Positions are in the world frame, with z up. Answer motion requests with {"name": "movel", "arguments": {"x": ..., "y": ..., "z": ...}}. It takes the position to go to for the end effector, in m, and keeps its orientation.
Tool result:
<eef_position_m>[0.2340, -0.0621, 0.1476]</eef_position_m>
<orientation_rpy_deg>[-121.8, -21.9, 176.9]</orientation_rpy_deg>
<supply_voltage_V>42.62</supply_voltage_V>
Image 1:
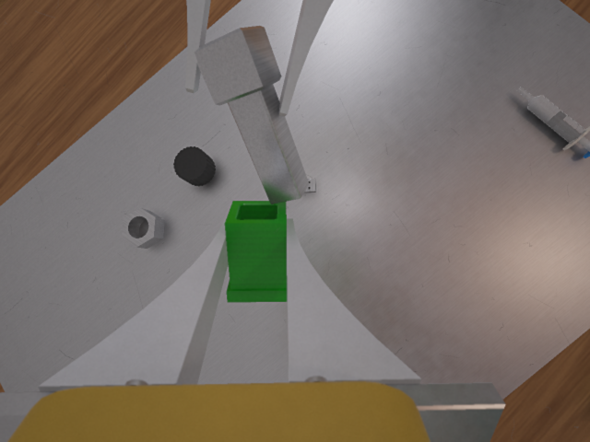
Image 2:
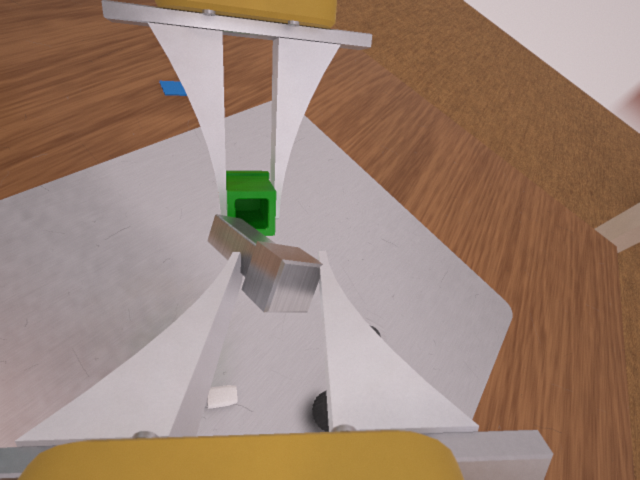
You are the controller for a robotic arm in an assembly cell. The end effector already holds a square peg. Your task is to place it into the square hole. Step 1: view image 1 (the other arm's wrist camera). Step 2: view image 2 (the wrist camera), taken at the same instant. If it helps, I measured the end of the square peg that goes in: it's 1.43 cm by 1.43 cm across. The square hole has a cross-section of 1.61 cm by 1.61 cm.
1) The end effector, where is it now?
[0.2340, -0.0621, 0.1476]

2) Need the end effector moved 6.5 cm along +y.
{"name": "movel", "arguments": {"x": 0.2340, "y": 0.0029, "z": 0.1476}}
